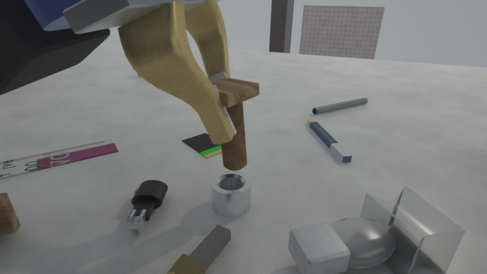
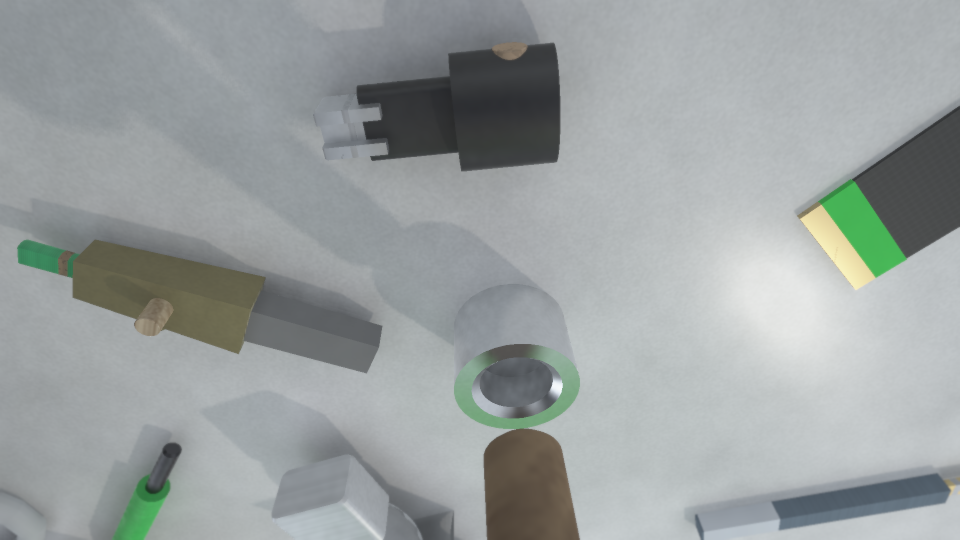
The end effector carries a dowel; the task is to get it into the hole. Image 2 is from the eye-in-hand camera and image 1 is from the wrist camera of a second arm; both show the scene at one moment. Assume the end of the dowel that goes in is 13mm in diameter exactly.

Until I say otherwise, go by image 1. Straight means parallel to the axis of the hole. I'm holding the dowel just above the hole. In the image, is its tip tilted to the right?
Yes
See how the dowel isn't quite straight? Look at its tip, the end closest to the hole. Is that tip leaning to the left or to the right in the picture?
Right
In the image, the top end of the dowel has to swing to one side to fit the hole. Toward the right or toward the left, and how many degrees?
Toward the right, 4.8°
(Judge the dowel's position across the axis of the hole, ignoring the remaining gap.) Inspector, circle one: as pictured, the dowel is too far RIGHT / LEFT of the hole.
Right
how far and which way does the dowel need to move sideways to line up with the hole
2.4 mm left
